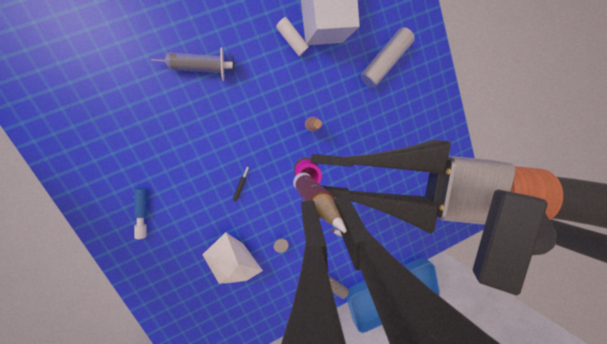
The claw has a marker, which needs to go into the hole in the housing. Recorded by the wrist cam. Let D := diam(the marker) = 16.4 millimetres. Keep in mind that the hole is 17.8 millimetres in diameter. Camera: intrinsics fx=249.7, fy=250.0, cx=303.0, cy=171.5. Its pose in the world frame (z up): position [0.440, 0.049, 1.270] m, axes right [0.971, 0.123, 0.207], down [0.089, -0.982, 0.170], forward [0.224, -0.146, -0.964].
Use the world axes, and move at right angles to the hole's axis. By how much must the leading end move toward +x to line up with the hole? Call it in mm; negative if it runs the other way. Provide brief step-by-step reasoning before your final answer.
Move to the right ≈ 7.4 mm, along [0.98, 0.13, 0.14]
Move toward the bottom of the picture ≈ -0.6 mm, along [0.13, -0.99, 0.00]
x: 7.4 × 0.98 + -0.6 × 0.13 = 7.2 mm
Answer: 7.2
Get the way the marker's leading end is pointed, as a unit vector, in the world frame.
[0.03, -0.01, -1.00]
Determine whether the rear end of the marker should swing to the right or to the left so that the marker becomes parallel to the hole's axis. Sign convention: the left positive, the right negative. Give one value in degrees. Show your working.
Leading end at (302, 182)
50 mm back along its center line: (315, 197)
If it were straight, that would be at (307, 198)
The difference has a component of 8.0 px to the right
At about 1.51 px/mm, that's 8.0 / 1.51 = 5.3 mm
Its rear end leans asin(5.3 / 50) = 6° that way, so its leading end points to the left
Answer: 6
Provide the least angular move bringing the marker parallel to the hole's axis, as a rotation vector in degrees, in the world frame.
[2, -6, 0]
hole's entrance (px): (309, 176)
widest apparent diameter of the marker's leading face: 17 px
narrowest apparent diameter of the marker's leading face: 16 px
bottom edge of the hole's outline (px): (309, 185)
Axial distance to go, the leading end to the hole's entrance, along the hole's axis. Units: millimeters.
Unclear when looking along the axis: roughly 14 to 38 mm. A look from the side would settle it.
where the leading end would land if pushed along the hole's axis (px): (301, 177)
